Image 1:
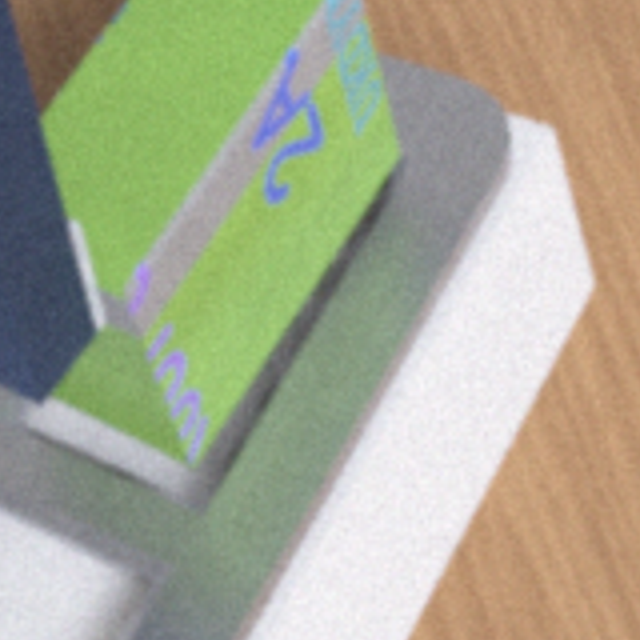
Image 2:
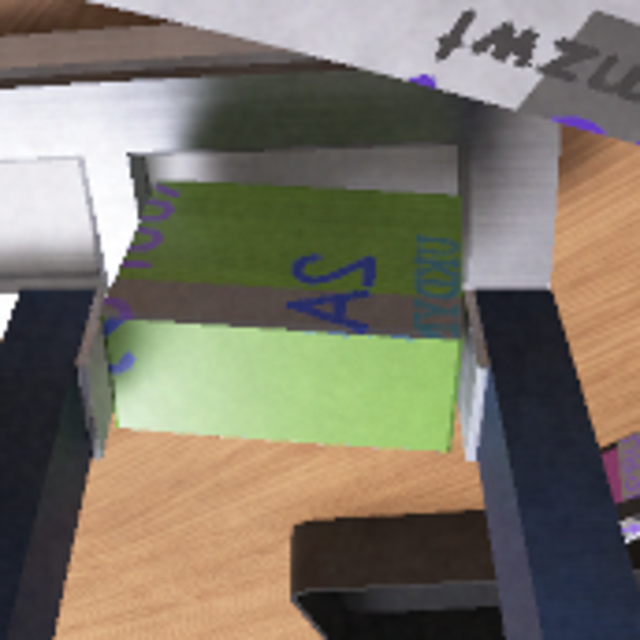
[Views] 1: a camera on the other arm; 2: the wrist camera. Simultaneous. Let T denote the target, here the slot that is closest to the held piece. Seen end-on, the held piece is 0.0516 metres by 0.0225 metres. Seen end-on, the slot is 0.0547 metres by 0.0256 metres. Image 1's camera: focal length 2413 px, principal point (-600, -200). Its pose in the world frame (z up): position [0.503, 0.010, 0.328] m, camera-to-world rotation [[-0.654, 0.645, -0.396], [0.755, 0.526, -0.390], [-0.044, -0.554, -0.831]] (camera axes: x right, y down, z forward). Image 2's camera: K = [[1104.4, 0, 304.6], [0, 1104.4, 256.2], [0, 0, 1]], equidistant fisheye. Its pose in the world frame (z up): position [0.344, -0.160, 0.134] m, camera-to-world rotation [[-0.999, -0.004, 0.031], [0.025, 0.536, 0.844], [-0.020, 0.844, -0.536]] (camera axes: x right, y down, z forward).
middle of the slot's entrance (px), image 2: (302, 219)
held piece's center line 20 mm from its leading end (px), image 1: (190, 187)
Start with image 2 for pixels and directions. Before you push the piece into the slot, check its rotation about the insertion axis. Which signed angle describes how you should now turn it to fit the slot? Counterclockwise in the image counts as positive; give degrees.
+4°
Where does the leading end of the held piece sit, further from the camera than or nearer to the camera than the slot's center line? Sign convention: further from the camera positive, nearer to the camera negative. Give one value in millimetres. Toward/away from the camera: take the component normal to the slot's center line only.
2.2
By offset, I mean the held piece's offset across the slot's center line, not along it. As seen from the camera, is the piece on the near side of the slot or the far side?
far
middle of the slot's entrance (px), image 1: (203, 288)
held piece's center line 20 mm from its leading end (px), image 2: (294, 308)
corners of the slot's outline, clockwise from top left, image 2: (139, 162), (459, 151), (458, 274), (160, 282)
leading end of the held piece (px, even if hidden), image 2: (308, 241)
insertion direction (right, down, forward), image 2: [0.05, -0.57, 0.82]
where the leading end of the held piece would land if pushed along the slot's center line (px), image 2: (308, 230)
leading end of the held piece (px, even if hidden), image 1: (220, 275)
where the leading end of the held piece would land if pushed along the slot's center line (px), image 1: (223, 289)
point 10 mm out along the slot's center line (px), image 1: (192, 243)
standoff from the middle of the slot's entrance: 3.2 mm
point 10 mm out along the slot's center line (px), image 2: (299, 251)
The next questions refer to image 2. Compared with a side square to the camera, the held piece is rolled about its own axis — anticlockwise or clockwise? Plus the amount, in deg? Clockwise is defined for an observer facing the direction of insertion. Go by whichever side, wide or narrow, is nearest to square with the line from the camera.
9° anticlockwise
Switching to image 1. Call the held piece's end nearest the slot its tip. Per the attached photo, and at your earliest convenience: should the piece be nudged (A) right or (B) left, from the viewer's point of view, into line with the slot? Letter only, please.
B
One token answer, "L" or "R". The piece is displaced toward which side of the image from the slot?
R
